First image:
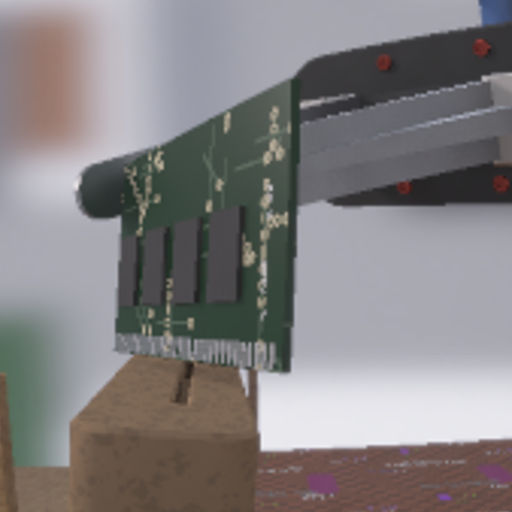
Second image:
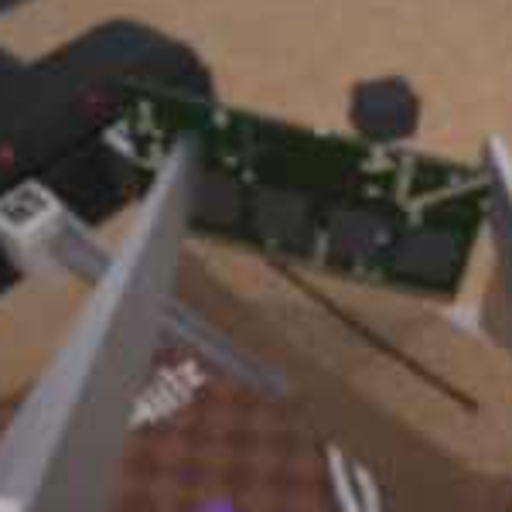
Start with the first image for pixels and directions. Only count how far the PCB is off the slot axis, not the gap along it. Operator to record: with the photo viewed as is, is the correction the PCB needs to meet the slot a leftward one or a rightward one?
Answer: Rightward
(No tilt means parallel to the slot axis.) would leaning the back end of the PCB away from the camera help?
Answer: no
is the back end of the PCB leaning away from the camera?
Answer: yes
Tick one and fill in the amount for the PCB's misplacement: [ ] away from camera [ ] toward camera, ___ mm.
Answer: Toward camera, 13.6 mm
